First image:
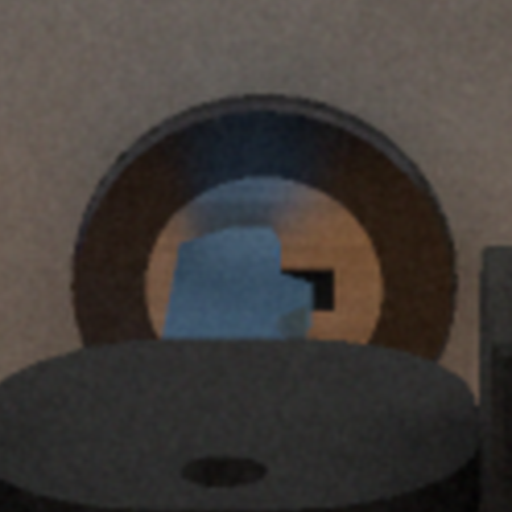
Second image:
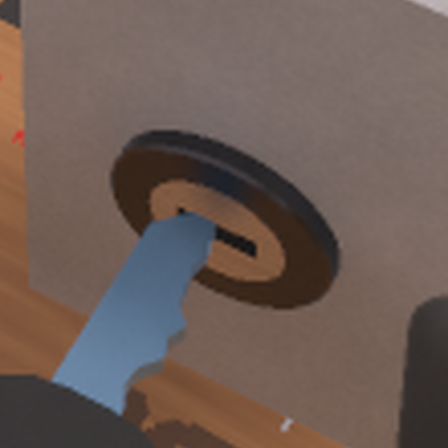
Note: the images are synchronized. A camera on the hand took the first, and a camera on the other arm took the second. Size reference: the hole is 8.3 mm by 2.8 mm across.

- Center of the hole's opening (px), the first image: (264, 289)
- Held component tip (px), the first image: (251, 248)
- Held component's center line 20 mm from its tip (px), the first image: (239, 359)
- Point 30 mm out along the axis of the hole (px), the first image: (246, 478)
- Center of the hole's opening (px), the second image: (216, 231)
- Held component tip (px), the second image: (203, 224)
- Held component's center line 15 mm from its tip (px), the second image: (126, 350)
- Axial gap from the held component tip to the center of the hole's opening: 2 mm
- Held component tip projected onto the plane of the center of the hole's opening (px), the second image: (211, 211)
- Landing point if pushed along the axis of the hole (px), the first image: (252, 240)

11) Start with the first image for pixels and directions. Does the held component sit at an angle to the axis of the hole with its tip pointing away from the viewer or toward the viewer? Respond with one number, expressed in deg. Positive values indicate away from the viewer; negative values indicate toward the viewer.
1

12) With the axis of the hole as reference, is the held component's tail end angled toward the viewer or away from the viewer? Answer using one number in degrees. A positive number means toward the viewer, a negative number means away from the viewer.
1

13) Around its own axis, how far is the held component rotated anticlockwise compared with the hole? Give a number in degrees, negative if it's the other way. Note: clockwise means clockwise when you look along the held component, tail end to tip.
0

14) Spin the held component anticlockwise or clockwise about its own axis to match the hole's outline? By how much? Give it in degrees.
0°

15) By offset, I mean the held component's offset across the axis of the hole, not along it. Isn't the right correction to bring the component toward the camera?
No

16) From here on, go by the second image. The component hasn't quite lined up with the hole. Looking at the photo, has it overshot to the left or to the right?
It has overshot to the left.

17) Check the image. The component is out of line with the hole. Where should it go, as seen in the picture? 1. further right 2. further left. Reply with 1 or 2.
1
